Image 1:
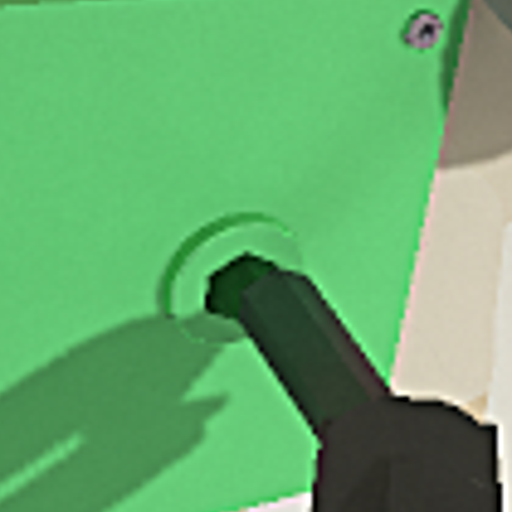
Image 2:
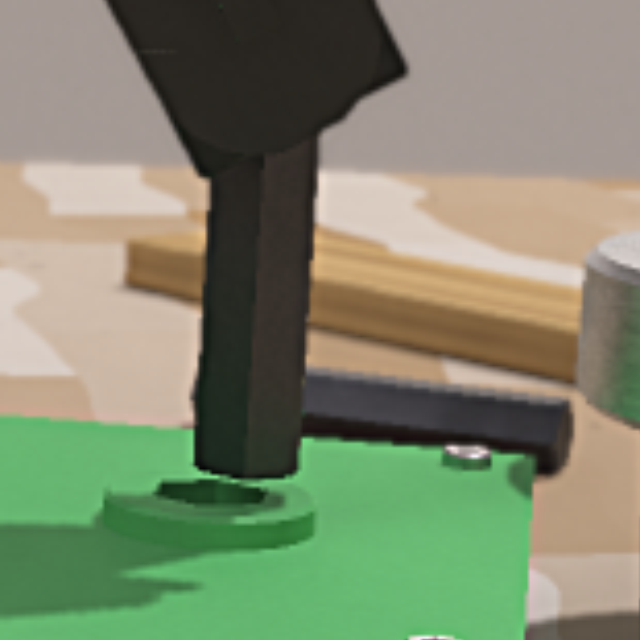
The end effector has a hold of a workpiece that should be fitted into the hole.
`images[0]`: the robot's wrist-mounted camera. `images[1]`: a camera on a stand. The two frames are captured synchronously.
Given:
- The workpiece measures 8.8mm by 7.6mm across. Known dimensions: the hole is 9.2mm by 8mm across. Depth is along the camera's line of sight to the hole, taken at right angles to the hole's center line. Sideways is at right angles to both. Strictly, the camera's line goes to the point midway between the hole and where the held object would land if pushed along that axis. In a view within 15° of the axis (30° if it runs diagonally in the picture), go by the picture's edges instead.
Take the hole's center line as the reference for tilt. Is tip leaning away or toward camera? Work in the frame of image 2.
away

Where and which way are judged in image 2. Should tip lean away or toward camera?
toward

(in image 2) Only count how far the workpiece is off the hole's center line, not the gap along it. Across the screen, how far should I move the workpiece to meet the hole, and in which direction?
2.5 mm to the left

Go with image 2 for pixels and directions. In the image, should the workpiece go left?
Yes
